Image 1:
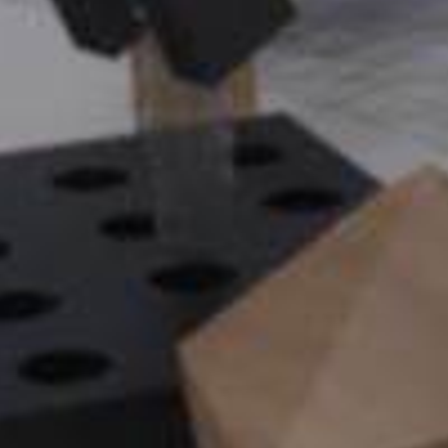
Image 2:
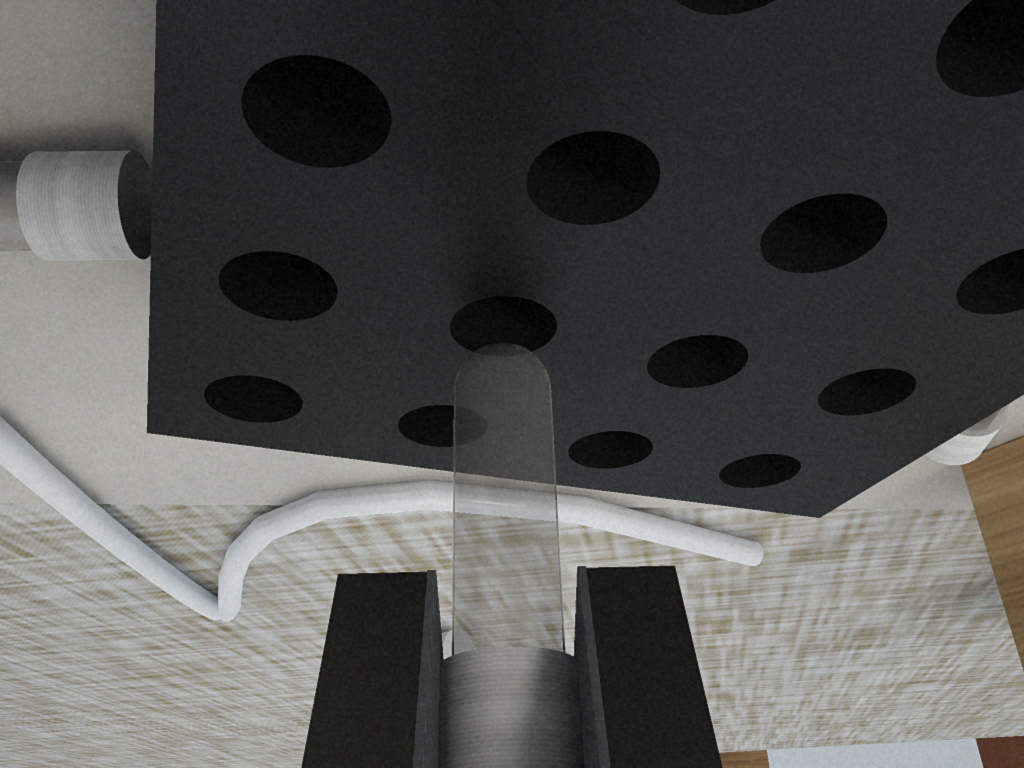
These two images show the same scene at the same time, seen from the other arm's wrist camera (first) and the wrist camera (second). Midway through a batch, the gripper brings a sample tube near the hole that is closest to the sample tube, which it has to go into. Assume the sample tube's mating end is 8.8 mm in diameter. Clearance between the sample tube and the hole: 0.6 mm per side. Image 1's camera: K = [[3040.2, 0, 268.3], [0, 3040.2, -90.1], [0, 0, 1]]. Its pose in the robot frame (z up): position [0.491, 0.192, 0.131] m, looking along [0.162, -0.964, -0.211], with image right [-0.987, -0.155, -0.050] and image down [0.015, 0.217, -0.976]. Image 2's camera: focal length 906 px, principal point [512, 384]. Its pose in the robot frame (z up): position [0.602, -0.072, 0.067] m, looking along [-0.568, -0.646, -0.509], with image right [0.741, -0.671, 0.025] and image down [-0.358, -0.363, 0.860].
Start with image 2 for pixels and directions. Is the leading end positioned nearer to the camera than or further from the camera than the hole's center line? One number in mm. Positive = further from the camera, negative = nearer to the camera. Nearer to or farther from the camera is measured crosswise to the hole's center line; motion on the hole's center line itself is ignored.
0.7

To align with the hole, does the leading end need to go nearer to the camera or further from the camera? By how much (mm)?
Nearer, 0.7 mm
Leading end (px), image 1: [197, 258]
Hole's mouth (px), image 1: [192, 277]
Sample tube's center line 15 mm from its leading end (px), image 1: [189, 129]
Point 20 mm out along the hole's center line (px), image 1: [182, 104]
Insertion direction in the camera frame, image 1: [0.05, 0.98, 0.21]
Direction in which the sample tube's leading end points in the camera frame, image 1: [0.05, 0.98, 0.21]
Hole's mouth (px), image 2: [503, 327]
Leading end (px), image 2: [501, 351]
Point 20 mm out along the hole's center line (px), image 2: [508, 529]
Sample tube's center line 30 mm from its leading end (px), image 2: [509, 682]
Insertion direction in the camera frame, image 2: [-0.02, -0.86, 0.51]
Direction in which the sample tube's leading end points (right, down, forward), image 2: [-0.03, -0.86, 0.51]
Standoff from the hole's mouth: 2.1 mm
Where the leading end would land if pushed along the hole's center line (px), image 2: [501, 332]
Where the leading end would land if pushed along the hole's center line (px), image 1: [198, 276]

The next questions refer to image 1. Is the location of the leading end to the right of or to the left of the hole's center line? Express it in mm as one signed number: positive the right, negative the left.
0.7

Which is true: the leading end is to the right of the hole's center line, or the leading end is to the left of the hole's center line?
Right
